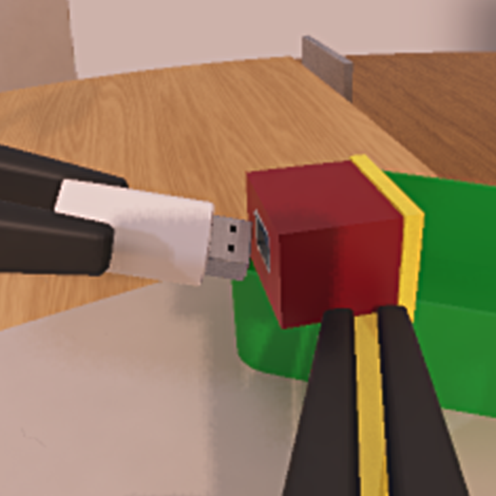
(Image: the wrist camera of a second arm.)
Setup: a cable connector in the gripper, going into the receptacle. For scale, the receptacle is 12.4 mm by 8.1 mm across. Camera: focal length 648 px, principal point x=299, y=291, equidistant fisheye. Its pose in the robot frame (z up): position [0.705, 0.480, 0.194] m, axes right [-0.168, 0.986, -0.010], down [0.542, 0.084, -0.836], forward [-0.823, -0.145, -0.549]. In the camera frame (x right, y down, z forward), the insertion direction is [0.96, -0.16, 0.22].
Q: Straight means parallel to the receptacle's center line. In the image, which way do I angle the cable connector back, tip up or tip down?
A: Tip up
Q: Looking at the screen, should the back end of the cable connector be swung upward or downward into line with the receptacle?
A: downward
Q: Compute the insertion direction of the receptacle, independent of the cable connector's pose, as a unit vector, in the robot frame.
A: [-0.43, 0.90, 0.00]
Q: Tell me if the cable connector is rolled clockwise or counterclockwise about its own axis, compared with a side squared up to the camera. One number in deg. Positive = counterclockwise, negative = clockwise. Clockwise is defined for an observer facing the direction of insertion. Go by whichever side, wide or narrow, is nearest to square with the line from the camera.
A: 35.2
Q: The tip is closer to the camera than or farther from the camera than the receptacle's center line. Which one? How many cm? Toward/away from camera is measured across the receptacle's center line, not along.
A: Unclear from this view: probably between 0.50 cm closer and 0.70 cm farther. I'd look again from closer, or from another side.
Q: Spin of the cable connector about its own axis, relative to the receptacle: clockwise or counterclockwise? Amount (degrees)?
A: clockwise, 27.4°
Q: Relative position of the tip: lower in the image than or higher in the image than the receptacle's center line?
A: lower
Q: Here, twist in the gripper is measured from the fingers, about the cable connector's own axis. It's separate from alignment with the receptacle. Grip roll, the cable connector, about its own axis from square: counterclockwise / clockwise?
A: clockwise
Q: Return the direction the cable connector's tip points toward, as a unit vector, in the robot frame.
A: [-0.26, 0.93, -0.26]
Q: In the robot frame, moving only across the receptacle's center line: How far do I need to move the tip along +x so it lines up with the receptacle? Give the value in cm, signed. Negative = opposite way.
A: 0.00
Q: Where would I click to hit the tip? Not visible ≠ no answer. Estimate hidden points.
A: x=248, y=251
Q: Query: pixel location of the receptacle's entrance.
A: x=262, y=240
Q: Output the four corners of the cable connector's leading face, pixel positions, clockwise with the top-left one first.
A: x=253, y=220, x=250, y=264, x=243, y=282, x=246, y=239
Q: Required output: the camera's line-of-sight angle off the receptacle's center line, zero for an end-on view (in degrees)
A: 79.8°
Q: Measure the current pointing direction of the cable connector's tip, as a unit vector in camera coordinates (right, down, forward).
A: [0.96, 0.15, 0.22]
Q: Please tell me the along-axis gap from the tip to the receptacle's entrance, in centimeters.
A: 0.34 cm
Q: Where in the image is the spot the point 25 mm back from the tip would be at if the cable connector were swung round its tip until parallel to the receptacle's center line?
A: x=139, y=267
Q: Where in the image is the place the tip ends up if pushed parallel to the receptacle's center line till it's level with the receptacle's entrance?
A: x=262, y=249
